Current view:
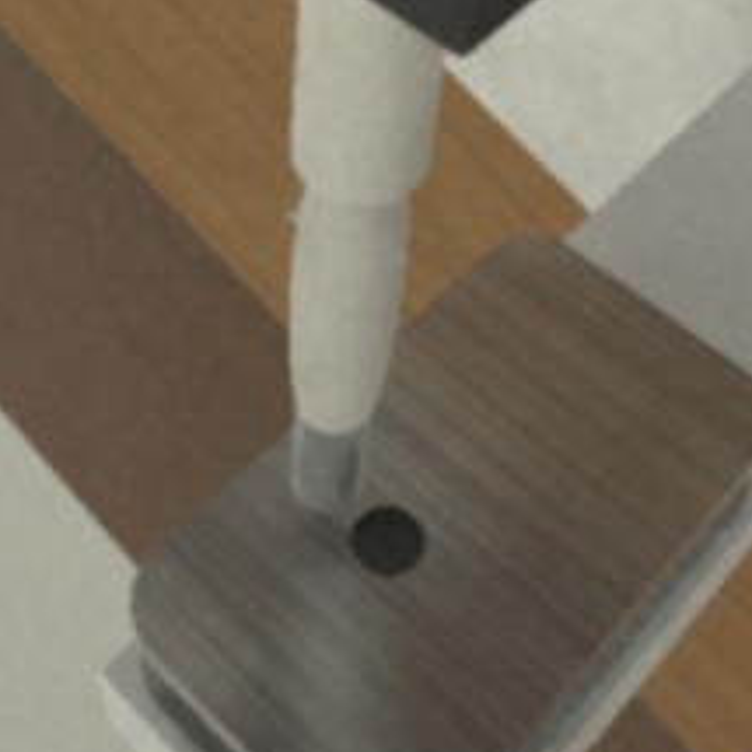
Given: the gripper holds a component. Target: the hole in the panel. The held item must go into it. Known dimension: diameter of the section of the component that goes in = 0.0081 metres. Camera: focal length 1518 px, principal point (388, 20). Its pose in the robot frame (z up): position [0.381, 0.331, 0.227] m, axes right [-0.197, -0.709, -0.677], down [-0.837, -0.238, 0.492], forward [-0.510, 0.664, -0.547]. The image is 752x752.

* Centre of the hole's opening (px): (388, 540)
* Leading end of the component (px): (326, 481)
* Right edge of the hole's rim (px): (425, 542)
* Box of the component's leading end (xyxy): [292, 451, 360, 512]
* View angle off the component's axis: 31°
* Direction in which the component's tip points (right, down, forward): [-0.08, 0.74, 0.67]
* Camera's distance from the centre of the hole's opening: 18.3 cm
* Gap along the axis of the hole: 6.9 mm
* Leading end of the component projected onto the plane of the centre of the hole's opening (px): (325, 512)
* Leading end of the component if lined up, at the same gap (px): (390, 510)

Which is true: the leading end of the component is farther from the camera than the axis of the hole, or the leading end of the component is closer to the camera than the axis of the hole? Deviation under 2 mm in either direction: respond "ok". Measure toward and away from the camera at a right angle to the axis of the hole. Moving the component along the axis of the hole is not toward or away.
Farther

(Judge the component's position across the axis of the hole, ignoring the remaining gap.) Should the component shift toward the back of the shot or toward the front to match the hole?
Toward the front

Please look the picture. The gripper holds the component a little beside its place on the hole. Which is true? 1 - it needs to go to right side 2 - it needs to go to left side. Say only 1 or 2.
1

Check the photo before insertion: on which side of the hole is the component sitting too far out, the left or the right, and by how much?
The left, 7.3 mm

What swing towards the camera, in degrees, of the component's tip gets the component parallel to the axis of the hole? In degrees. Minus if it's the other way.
-2

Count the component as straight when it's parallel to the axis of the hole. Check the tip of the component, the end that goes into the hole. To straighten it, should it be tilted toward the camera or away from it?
Away from it

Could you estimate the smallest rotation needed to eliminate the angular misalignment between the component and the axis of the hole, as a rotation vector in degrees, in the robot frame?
[-1, -3, 1]

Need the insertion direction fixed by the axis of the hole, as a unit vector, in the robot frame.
[-0.95, 0.32, 0.00]

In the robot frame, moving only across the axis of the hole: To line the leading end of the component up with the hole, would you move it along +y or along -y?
-y
